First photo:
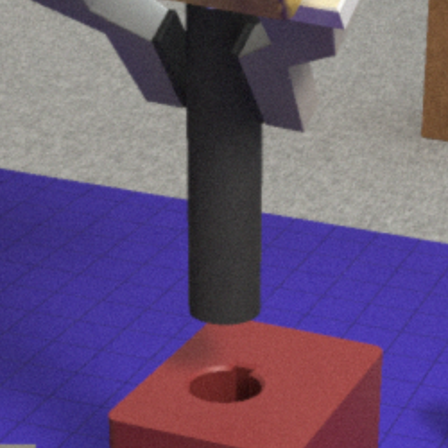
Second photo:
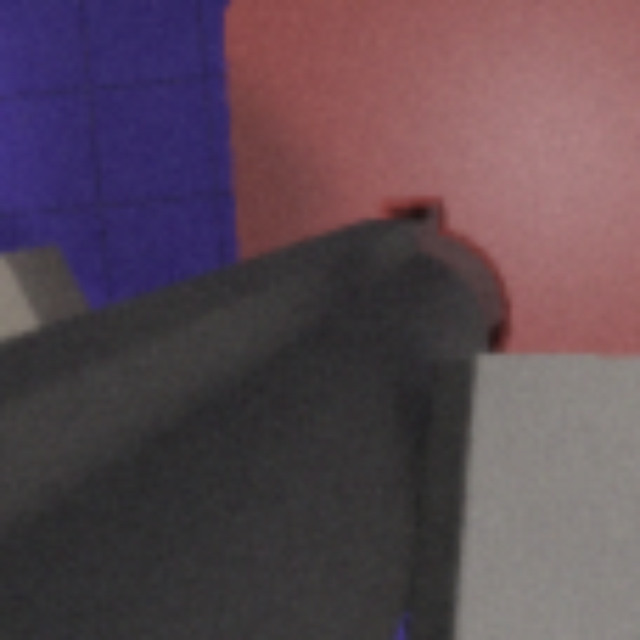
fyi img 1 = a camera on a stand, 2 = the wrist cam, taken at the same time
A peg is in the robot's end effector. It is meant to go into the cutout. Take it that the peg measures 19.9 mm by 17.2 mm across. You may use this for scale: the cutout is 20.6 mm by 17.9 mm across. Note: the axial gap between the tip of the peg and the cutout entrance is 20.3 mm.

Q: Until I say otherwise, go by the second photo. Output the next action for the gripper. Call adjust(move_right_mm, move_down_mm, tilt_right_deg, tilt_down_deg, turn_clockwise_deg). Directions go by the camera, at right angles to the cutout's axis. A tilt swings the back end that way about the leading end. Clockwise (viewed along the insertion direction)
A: adjust(0.1, 0.0, 0, 0, -4)
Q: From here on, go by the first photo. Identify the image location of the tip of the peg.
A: (224, 309)
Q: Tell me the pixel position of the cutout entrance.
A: (225, 384)
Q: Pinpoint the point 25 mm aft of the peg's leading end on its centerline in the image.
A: (224, 213)
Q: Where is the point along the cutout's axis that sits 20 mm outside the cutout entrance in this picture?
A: (225, 310)
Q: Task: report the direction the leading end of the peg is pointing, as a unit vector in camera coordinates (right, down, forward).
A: [-0.07, 0.89, 0.45]
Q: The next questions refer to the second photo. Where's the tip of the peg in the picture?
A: (393, 342)
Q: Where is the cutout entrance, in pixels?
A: (418, 316)
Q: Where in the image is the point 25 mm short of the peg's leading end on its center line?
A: (351, 391)
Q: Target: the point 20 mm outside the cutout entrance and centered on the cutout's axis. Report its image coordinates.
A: (395, 342)
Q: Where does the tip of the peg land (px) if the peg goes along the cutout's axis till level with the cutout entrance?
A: (417, 316)
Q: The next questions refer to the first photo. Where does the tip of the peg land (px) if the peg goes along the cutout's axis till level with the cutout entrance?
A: (224, 383)
